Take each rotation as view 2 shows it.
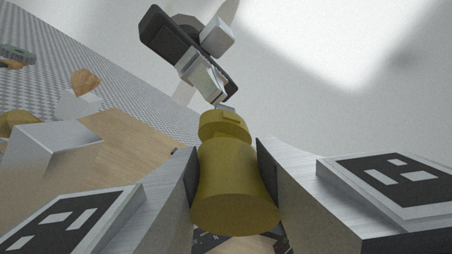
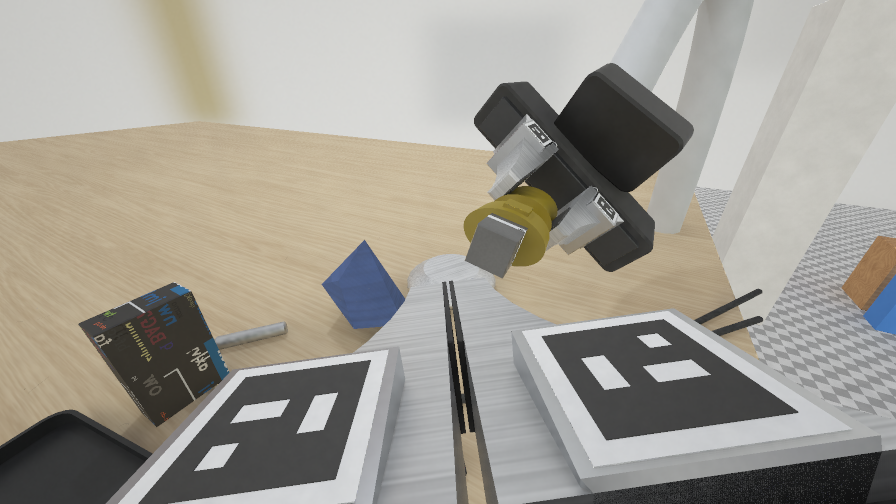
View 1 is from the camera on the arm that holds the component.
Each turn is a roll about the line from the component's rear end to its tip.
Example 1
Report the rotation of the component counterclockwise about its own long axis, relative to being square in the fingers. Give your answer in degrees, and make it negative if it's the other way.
26
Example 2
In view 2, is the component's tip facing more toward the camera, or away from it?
toward
